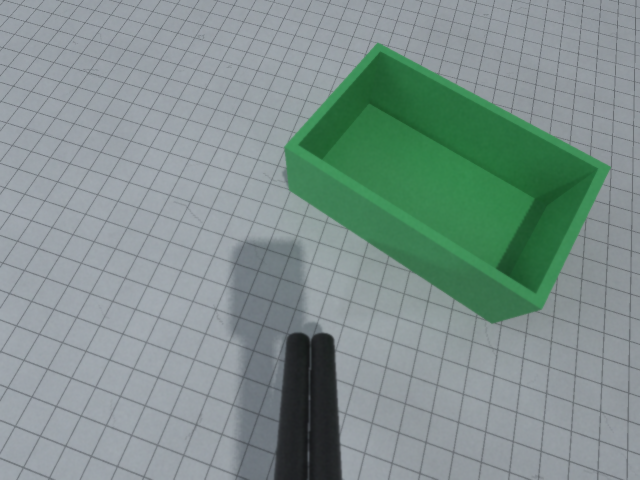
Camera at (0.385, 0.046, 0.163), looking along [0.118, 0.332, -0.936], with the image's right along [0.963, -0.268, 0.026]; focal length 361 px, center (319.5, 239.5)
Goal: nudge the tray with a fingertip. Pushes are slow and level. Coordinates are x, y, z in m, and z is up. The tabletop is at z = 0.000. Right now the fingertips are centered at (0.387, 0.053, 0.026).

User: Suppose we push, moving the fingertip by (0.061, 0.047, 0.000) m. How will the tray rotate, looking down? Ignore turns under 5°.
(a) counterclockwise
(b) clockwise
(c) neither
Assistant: c

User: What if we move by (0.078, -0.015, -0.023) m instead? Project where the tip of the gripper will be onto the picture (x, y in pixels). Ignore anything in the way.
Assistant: (495, 343)
